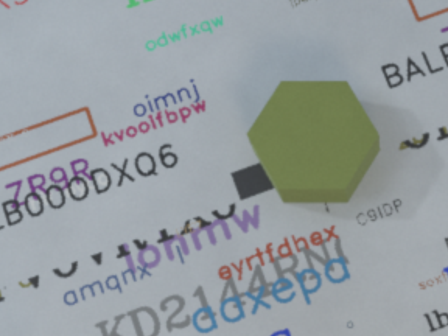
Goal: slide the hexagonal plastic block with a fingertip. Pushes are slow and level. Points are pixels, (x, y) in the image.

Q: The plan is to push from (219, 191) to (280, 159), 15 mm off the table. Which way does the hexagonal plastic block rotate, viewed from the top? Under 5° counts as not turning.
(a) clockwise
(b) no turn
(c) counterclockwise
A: b
